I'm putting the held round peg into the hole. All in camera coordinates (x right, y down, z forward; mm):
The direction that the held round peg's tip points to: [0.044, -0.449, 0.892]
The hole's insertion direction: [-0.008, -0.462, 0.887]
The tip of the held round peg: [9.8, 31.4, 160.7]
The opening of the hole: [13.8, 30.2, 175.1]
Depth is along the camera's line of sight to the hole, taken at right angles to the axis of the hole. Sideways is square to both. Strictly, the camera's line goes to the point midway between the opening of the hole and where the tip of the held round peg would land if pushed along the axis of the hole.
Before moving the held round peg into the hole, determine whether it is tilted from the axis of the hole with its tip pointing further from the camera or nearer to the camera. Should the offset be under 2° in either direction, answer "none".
none
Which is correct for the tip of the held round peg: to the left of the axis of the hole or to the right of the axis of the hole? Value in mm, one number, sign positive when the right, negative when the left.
-3.4
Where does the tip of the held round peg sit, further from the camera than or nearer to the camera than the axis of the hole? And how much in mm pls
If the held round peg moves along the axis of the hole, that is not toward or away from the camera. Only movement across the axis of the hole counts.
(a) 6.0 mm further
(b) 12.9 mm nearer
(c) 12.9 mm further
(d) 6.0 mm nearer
d
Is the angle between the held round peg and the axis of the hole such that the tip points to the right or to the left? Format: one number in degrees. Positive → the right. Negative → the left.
3
